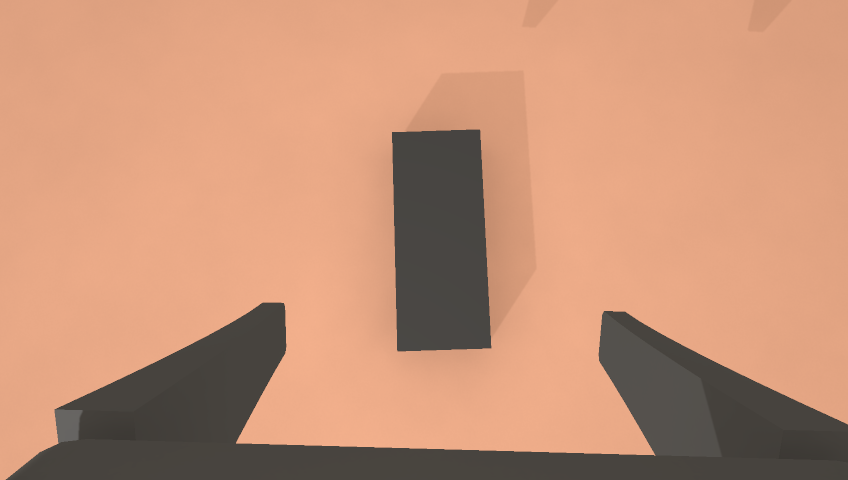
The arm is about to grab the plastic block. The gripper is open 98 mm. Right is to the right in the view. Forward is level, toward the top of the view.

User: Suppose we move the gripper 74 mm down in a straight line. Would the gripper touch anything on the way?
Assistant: No.
